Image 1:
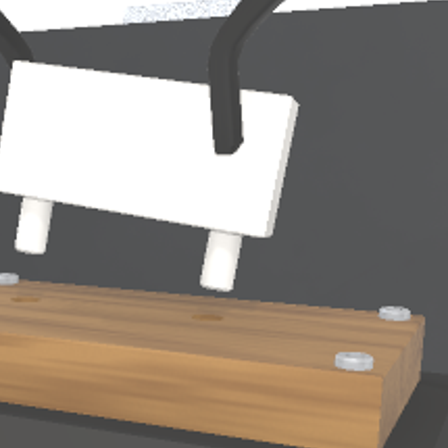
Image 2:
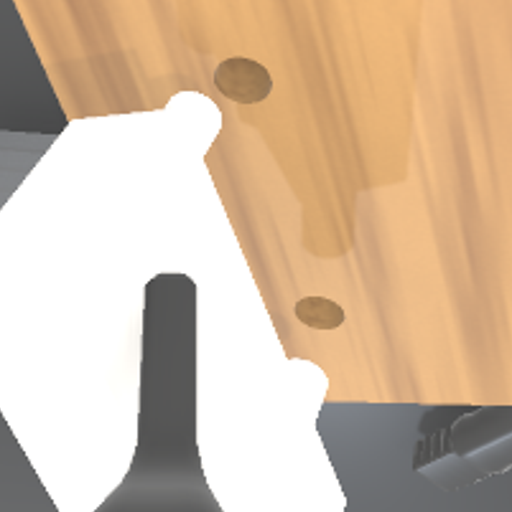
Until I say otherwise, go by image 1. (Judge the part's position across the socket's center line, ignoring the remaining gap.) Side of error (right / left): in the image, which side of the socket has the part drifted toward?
Right
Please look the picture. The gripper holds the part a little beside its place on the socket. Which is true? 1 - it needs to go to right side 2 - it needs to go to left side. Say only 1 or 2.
2
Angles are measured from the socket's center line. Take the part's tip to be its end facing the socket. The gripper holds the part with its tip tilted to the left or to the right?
The tip is tilted to the left.
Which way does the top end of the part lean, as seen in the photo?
Right
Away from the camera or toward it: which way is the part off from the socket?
away
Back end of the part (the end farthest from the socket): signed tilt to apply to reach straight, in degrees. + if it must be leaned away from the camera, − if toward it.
-3°
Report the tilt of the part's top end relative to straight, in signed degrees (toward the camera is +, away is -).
-3°
